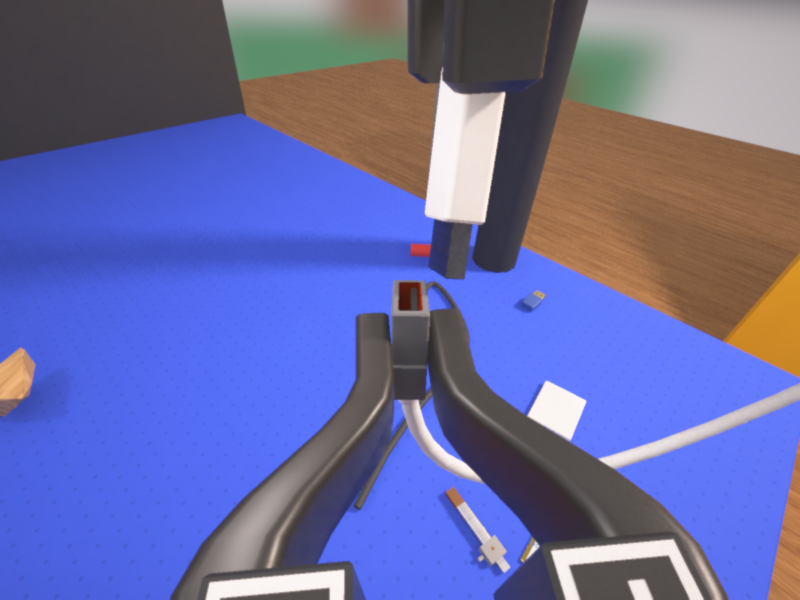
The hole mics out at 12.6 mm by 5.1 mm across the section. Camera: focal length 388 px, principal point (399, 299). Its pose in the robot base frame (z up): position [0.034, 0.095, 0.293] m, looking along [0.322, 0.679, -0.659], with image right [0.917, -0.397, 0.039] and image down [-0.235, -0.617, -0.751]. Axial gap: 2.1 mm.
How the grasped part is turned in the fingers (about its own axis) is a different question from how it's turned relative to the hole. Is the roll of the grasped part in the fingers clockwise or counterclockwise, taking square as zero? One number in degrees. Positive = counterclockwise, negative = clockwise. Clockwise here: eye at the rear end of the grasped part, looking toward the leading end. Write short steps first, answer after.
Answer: Across its leading end, its midline runs from (435, 273) to (454, 274)
Square in the fingers, that would run from (436, 273) to (454, 274)
So it's rolled about 2° clockwise
Final answer: -2
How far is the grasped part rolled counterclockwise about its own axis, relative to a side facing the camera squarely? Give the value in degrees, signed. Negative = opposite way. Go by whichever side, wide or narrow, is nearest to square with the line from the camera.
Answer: 22
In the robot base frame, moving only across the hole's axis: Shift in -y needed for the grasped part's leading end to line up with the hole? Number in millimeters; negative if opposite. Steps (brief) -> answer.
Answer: Move right ≈ -7.5 mm, along [0.88, -0.47, 0.05]
Move away from the camera ≈ -7.1 mm, along [0.47, 0.86, -0.19]
y: -7.5 × -0.47 + -7.1 × 0.86 = -2.6 mm
Final answer: 2.6
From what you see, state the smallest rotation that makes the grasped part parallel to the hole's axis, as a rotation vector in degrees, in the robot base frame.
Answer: [11, -11, 2]
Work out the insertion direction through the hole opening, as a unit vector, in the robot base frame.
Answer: [-0.04, -0.19, -0.98]
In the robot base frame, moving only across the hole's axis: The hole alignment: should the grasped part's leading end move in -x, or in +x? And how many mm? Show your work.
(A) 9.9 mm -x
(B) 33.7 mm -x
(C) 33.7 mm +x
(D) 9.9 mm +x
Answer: Move right ≈ -7.5 mm, along [0.88, -0.47, 0.05]
Move away from the camera ≈ -7.1 mm, along [0.47, 0.86, -0.19]
x: -7.5 × 0.88 + -7.1 × 0.47 = -9.9 mm
Final answer: A
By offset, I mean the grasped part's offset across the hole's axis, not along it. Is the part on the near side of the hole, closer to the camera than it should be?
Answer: No
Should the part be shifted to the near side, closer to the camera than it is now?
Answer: Yes
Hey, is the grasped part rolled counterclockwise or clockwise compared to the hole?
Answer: Counterclockwise
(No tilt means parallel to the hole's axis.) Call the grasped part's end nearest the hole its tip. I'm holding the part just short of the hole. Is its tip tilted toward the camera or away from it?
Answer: Toward the camera.
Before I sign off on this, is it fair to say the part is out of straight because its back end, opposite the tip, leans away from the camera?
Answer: Yes
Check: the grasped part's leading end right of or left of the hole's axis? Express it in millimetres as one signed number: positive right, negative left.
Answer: 7.5
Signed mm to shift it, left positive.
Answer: 7.5 mm
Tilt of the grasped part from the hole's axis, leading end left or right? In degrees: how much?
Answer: 5° left
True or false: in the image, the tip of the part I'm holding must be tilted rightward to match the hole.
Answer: True
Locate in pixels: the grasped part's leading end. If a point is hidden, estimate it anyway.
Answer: (445, 273)
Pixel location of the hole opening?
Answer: (410, 295)
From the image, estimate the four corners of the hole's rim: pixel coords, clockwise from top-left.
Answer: (398, 281), (420, 282), (423, 311), (397, 310)
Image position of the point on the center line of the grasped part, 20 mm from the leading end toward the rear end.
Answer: (457, 182)
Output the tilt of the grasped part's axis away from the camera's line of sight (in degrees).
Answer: 79
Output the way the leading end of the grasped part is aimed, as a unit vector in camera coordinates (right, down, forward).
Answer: [-0.10, 0.96, 0.26]
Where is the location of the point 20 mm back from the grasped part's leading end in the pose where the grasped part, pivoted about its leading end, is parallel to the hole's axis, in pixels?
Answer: (451, 184)
